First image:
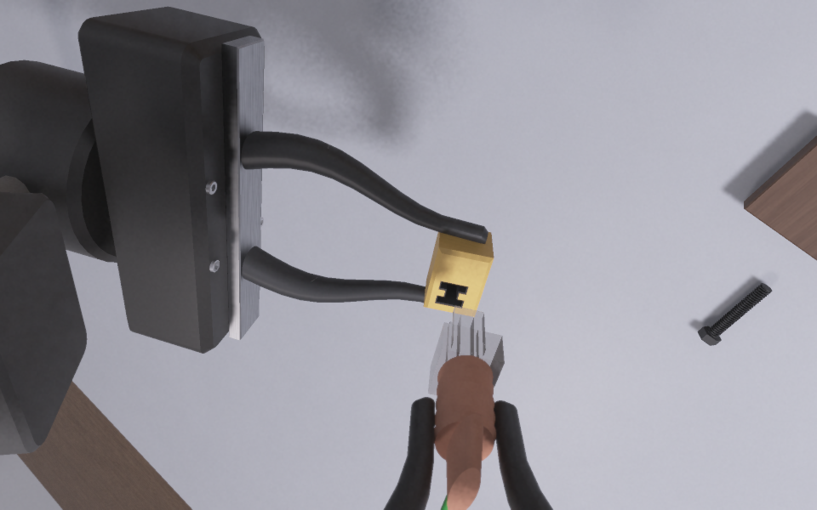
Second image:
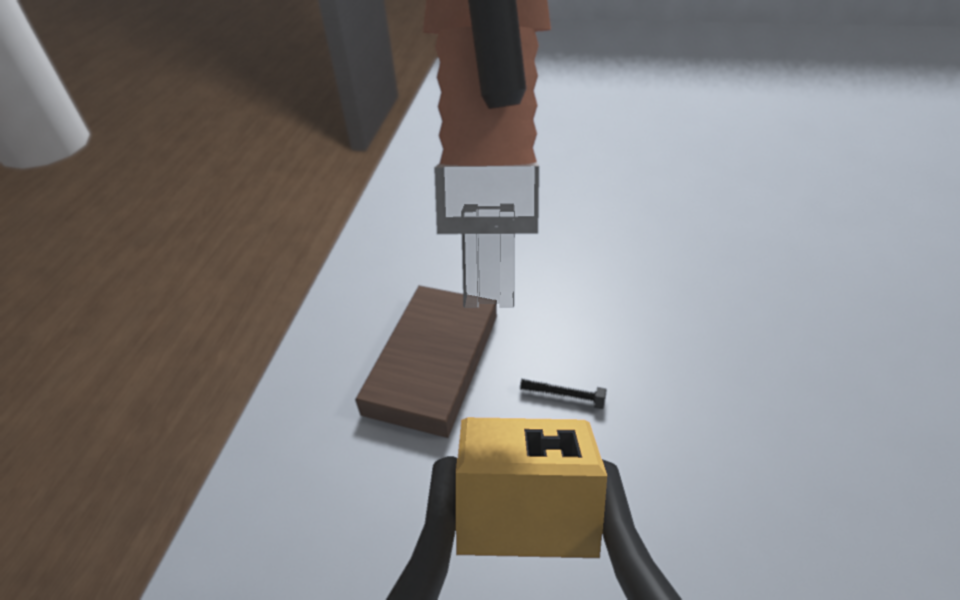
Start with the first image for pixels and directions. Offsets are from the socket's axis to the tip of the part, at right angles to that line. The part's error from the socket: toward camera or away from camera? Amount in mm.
Toward camera, 12 mm.

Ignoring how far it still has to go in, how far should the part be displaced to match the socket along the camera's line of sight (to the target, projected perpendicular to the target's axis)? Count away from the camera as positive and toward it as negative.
+12 mm

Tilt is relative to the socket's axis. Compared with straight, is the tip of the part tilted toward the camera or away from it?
The tip is tilted 2° away from the camera.

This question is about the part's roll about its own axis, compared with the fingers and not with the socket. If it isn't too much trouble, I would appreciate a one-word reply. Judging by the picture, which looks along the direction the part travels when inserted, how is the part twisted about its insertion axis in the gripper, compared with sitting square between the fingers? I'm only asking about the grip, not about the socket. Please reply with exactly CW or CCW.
CW

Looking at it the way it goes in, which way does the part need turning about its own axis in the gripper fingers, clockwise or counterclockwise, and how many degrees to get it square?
12° counterclockwise

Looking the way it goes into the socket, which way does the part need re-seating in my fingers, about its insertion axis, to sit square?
Counterclockwise

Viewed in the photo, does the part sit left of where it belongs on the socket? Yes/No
No
